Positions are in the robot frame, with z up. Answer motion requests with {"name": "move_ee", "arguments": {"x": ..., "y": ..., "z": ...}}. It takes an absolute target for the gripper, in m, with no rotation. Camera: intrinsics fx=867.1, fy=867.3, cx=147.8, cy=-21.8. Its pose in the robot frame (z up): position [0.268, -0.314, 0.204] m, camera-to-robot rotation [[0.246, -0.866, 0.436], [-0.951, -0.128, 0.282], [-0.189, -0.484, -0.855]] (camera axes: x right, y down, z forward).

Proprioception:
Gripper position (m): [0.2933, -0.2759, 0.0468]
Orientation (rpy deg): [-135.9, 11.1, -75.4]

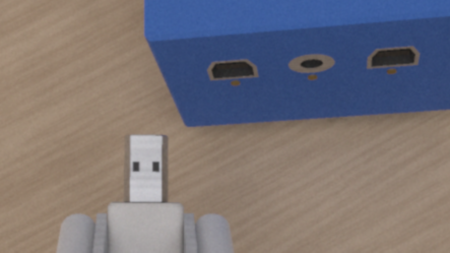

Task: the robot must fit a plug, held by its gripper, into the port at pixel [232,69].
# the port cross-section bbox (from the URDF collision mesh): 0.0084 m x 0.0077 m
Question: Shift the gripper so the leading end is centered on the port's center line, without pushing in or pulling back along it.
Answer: {"name": "move_ee", "arguments": {"x": 0.2972, "y": -0.2908, "z": 0.0337}}

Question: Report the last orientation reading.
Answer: [-135.9, 11.1, -75.4]
